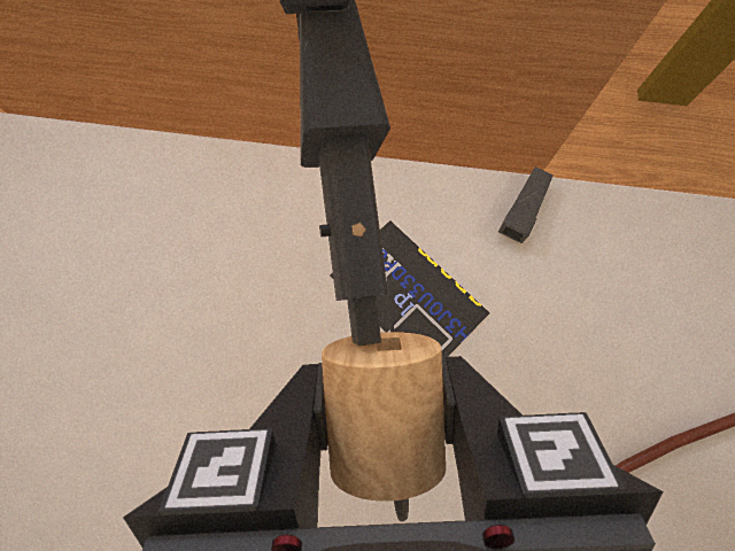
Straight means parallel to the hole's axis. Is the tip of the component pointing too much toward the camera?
Yes
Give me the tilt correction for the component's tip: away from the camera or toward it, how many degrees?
Away from the camera, 10°
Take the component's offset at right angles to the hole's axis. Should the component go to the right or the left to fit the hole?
It should go to the right.
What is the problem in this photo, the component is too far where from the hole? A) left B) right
A
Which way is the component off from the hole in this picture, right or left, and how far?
Left, 5.5 mm
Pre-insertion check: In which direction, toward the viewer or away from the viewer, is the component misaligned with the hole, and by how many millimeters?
Toward the viewer, 2.7 mm
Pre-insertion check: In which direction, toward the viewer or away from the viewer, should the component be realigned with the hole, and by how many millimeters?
Away from the viewer, 2.7 mm
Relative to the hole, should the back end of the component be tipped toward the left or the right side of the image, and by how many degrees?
Toward the right side, 4 degrees
